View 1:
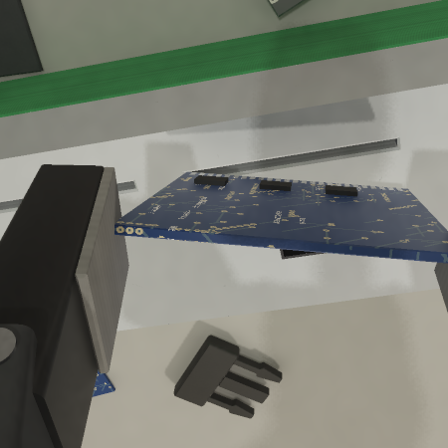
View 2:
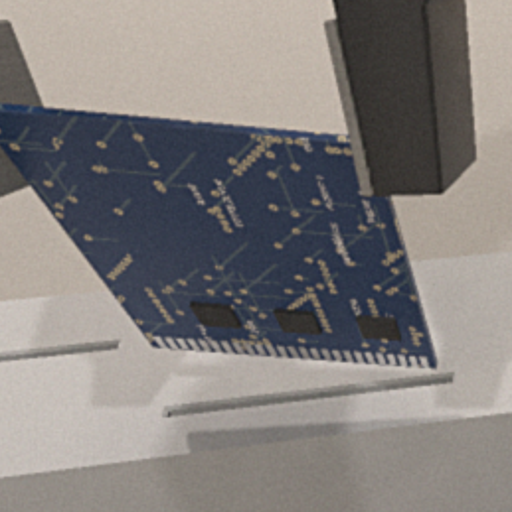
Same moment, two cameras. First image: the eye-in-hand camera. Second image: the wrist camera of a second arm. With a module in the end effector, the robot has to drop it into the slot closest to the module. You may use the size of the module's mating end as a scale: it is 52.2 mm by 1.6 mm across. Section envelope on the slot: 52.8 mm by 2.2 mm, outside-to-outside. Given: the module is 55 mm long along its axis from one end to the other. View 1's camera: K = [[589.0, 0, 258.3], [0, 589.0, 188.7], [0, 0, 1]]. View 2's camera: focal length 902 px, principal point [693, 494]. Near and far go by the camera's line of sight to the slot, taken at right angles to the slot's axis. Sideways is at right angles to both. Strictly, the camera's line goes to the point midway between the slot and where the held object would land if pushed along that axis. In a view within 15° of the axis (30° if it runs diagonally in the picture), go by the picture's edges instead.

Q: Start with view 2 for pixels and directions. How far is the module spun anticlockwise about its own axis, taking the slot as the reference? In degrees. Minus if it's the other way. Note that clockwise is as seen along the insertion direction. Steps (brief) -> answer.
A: Across its leading end, its midline runs from [158, 345] to [434, 365]
Matched to the slot, that would run from [152, 371] to [435, 340]
So it's rolled about 13° clockwise
Answer: -13
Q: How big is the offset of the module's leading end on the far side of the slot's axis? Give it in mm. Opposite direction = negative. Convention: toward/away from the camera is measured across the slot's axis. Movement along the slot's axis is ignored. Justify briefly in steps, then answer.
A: View 2: leading end at [297, 355], slot at [313, 394]
View 1: leading end at [295, 183], slot at [289, 161]
Let g be the gap along the axis, d the offset away from view 2's camera, and s the offset to the right in view 2
s ≈ -0.3 mm
In view 2 it looks 7.6 mm out along the axis: 0.81 g + 0.59 d = 7.6
In view 1 it looks 5.3 mm out along the axis: 0.43 g + 0.84 d + 0.33 s = 5.3
Solving: g = 7.5 mm, d = 2.6 mm
Answer: 2.6
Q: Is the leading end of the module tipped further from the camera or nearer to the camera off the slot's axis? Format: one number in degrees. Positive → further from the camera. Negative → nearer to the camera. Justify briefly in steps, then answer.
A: If it were straight, the module would be seen about 56° from end-on
It's seen about 38° from end-on
Its back end leans 56 - 38 = 18° nearer to the camera, so its leading end points further from the camera
Answer: 18
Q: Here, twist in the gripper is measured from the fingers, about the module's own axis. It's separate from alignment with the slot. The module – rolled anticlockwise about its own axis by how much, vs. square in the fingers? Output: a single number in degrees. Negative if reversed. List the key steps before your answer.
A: Across its leading end, its midline runs from [158, 345] to [434, 365]
Square in the fingers, that would run from [156, 349] to [434, 362]
So it's rolled about 2° clockwise
Answer: -2
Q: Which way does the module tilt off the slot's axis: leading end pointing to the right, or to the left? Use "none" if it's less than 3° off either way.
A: right
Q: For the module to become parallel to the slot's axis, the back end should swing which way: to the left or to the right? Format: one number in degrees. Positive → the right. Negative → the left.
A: 5
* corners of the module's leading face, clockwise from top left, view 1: [189, 171], [404, 188], [404, 195], [189, 178]
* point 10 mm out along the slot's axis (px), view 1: [290, 179]
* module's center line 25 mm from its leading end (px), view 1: [292, 204]
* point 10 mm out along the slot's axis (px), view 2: [298, 352]
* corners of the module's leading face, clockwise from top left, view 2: [159, 341], [434, 362], [433, 369], [156, 348]
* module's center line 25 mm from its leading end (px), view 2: [252, 268]
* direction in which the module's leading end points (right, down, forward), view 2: [-0.09, 0.44, 0.89]
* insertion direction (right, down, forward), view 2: [-0.02, 0.70, 0.71]
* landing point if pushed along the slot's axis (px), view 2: [309, 386]
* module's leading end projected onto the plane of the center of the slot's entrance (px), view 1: [294, 169]
